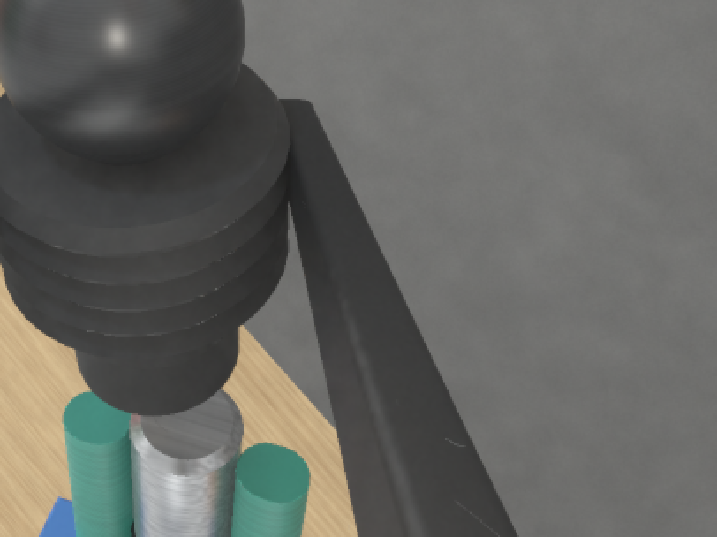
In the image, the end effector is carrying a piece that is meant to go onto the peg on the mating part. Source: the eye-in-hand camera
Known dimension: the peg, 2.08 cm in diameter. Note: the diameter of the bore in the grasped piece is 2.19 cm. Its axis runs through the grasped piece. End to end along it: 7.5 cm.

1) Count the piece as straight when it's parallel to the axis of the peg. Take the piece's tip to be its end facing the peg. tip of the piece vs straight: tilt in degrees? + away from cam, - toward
+2°
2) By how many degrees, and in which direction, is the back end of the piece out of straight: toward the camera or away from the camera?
2°, toward the camera
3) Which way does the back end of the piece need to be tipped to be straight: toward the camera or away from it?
The back end needs to be tipped away from the camera.
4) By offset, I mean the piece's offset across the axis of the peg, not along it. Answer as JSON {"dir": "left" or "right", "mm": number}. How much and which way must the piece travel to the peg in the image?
{"dir": "right", "mm": 4.9}
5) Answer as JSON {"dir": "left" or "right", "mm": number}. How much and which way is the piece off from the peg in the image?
{"dir": "left", "mm": 4.9}
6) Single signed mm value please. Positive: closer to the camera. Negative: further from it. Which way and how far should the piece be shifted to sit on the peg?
-4.4
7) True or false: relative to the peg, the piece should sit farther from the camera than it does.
True
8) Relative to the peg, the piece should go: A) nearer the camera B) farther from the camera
B
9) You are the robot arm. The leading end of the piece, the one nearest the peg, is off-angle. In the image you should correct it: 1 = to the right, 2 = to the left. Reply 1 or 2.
2
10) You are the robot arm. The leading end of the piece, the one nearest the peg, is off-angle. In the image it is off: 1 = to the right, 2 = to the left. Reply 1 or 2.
1
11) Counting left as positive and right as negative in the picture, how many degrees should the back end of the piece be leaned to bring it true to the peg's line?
-4°
